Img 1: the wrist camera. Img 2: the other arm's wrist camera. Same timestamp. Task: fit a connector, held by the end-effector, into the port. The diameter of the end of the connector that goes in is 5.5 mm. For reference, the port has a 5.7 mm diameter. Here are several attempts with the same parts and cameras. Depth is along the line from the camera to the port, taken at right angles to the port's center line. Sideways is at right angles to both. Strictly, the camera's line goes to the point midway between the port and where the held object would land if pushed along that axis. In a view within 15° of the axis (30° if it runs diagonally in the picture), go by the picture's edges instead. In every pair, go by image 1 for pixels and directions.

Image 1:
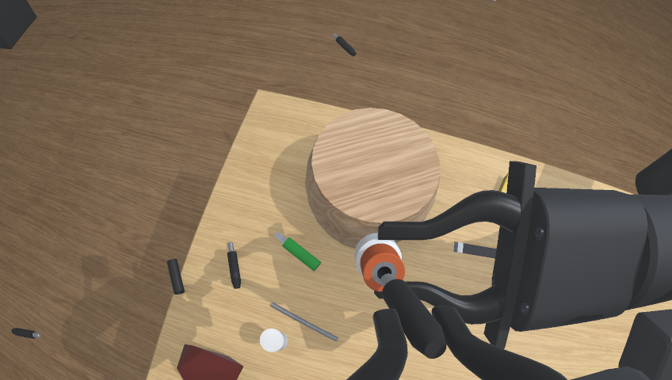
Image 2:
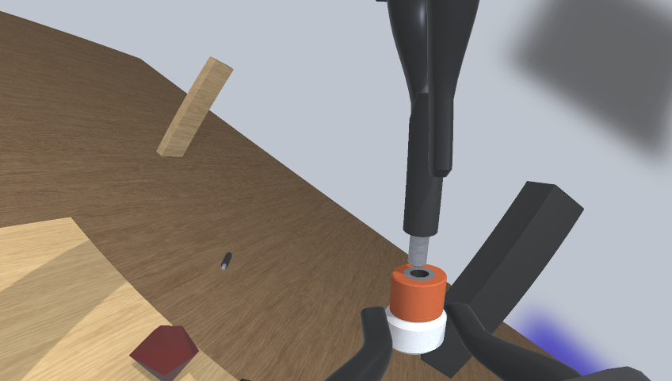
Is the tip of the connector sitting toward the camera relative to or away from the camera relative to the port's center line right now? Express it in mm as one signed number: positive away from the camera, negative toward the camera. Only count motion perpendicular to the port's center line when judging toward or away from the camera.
1.3
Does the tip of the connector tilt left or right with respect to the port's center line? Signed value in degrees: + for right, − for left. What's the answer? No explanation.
-6
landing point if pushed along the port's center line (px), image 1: [385, 276]
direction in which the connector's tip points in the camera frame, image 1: [-0.15, -0.16, 0.98]
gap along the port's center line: 3.3 mm

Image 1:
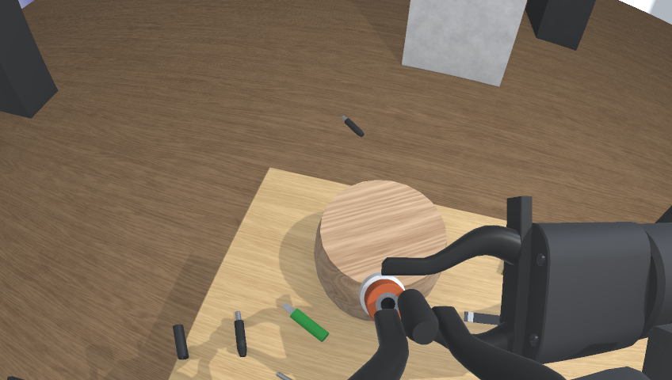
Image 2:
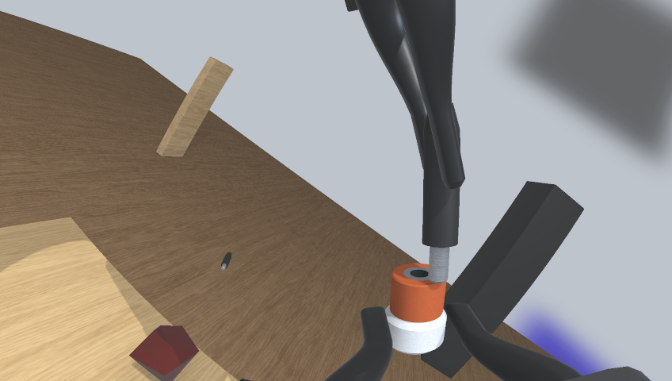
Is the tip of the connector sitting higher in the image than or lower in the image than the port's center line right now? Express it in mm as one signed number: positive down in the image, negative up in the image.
-3.4
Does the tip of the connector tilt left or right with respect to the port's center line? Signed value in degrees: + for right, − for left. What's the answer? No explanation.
6
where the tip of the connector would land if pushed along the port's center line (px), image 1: [407, 295]
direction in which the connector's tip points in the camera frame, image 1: [0.10, 0.09, 0.99]
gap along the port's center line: 0.9 mm

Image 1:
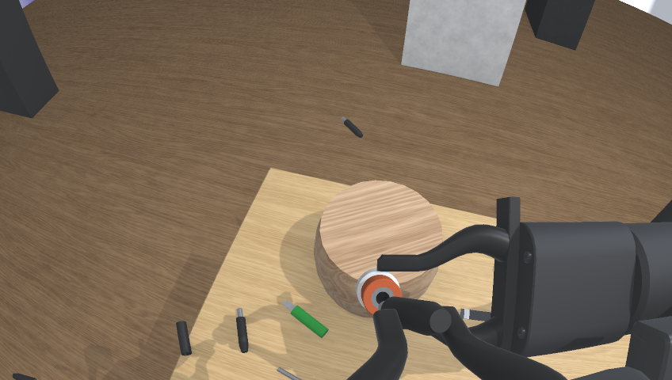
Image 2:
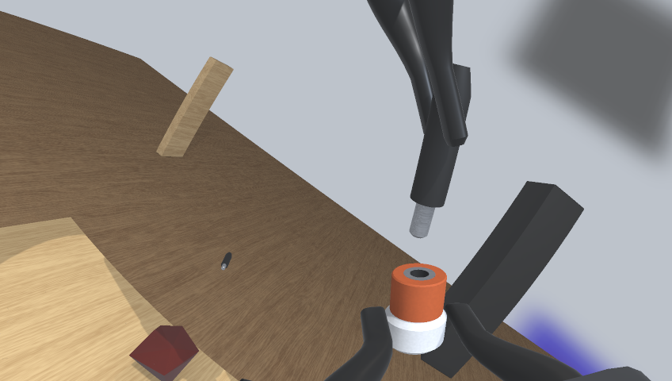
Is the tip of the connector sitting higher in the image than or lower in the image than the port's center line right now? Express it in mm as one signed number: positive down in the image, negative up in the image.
1.2
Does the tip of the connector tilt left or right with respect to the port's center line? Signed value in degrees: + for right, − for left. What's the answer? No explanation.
-10
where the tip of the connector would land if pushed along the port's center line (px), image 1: [380, 301]
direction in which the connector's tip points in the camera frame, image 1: [-0.18, 0.24, 0.95]
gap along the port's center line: 11.8 mm

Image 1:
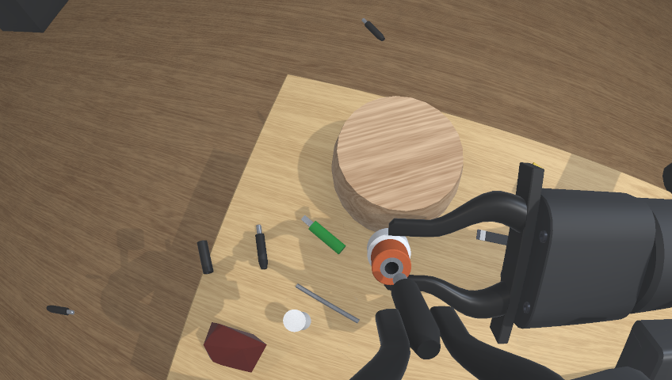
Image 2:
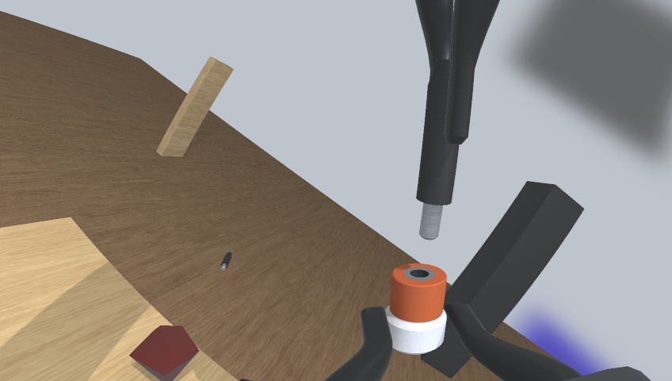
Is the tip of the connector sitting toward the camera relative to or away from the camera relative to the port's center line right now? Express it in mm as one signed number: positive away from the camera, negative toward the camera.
-0.7
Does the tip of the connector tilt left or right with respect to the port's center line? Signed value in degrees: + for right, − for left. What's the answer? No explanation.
-4
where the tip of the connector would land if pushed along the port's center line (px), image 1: [396, 265]
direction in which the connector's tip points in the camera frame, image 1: [-0.01, -0.16, 0.99]
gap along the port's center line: 12.0 mm

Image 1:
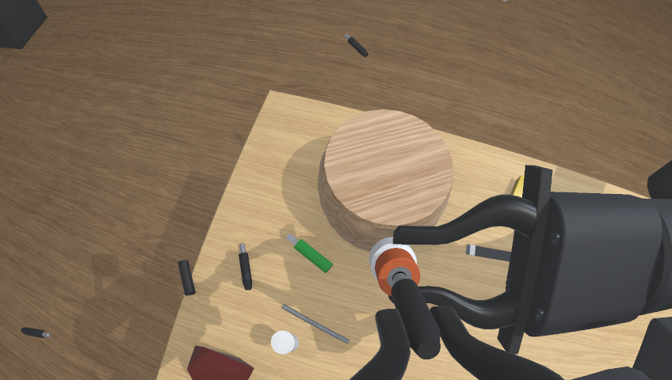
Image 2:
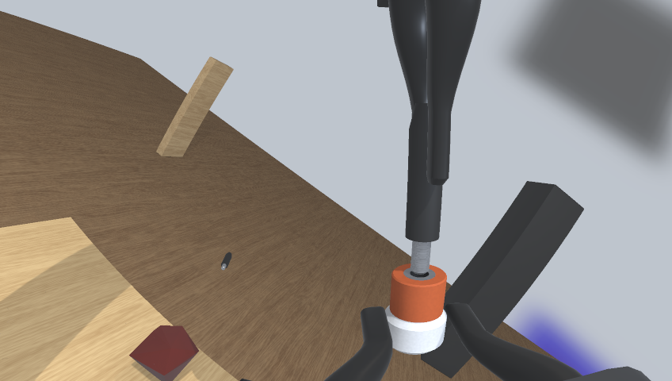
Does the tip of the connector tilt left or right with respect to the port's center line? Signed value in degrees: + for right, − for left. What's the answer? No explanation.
0
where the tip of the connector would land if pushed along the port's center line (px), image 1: [399, 278]
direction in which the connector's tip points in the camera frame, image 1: [-0.01, -0.16, 0.99]
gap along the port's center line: 0.5 mm

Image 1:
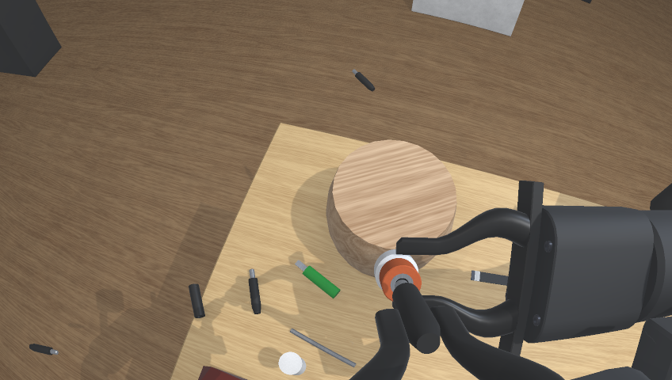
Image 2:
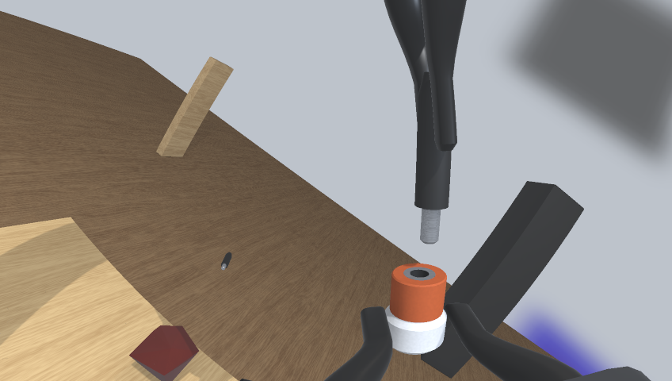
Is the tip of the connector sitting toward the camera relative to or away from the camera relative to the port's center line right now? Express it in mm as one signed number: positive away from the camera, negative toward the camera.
-3.2
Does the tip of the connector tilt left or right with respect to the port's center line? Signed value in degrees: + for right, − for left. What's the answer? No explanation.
0
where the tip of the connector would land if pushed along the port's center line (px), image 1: [397, 278]
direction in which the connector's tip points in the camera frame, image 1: [0.02, -0.06, 1.00]
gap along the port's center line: 9.2 mm
